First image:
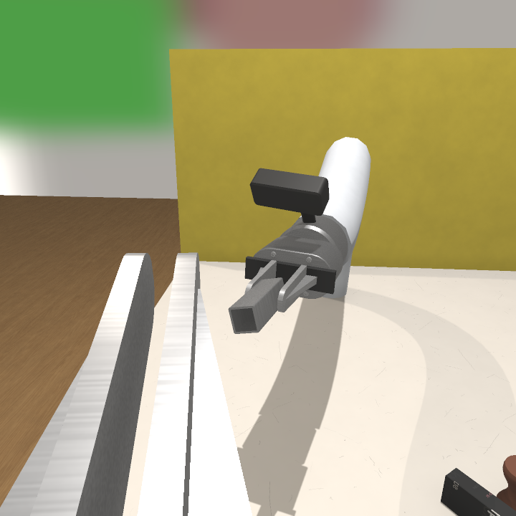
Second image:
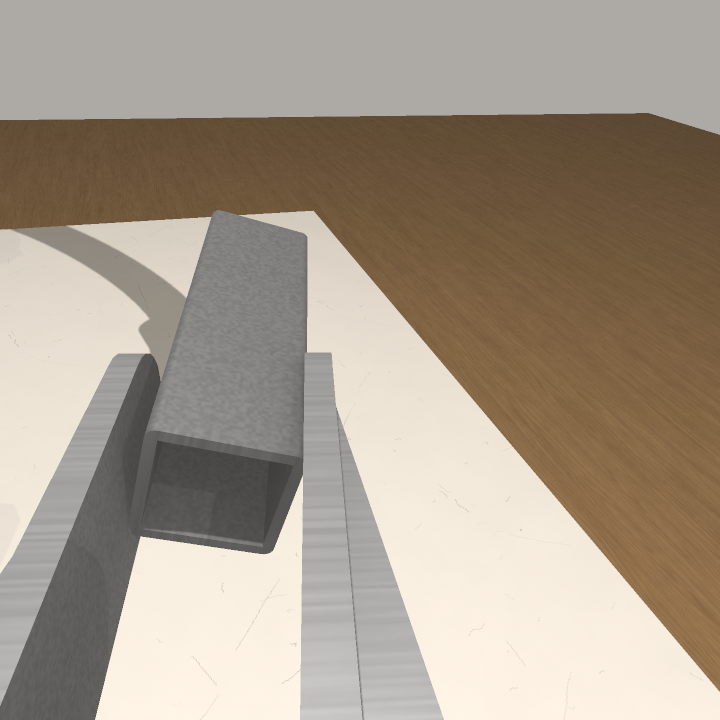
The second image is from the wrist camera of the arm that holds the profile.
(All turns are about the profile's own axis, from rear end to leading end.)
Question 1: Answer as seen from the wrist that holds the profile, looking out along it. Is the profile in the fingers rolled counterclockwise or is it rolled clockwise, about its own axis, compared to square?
Clockwise

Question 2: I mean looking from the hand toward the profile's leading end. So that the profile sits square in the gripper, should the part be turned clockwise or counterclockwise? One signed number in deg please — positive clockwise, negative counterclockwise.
-16.2

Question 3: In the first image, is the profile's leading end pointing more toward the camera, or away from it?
Toward
